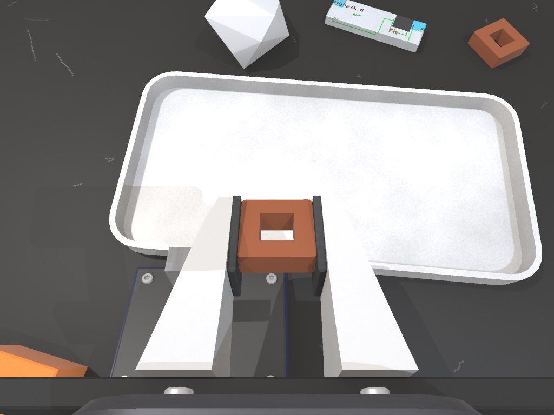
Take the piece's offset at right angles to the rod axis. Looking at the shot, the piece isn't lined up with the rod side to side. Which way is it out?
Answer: Right
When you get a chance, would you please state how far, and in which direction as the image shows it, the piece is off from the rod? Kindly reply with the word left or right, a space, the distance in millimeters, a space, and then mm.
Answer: right 29 mm
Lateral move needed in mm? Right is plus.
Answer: -29 mm
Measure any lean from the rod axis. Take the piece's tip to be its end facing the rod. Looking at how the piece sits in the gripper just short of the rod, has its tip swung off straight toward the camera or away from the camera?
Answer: Its tip has swung 7° toward the camera.
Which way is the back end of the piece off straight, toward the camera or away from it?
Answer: Away from the camera, by 7°.
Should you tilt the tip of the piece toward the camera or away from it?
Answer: away
